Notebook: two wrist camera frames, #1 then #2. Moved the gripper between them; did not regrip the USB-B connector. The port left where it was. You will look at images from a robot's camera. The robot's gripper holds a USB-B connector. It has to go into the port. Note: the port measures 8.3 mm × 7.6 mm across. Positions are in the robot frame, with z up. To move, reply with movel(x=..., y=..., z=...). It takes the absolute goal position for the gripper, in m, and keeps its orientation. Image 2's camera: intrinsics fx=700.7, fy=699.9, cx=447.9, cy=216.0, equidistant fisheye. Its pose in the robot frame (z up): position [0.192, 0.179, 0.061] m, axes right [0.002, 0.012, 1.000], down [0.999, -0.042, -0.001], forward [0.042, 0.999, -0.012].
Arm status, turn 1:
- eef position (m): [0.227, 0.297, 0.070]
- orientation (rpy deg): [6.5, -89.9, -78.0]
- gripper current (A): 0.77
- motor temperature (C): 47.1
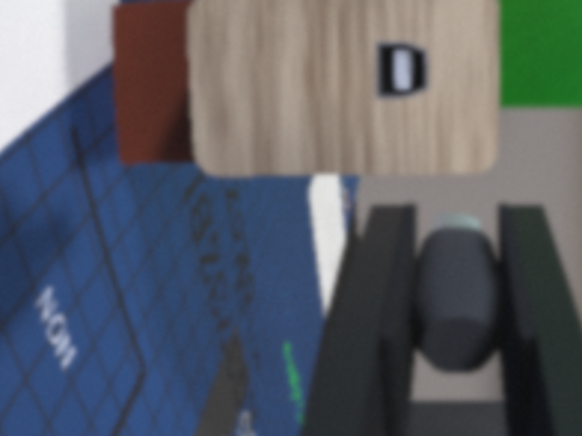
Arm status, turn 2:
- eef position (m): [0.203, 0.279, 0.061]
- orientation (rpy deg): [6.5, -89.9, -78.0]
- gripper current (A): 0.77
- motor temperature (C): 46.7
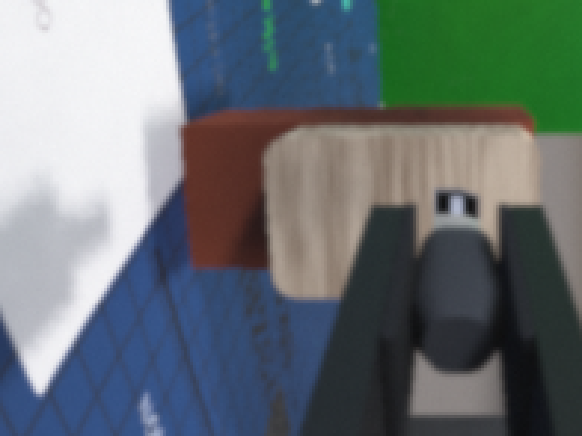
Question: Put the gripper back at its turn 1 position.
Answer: movel(x=0.227, y=0.297, z=0.070)

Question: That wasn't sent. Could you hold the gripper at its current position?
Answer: movel(x=0.203, y=0.279, z=0.061)

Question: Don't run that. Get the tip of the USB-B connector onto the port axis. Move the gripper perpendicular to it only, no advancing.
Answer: movel(x=0.203, y=0.279, z=0.061)
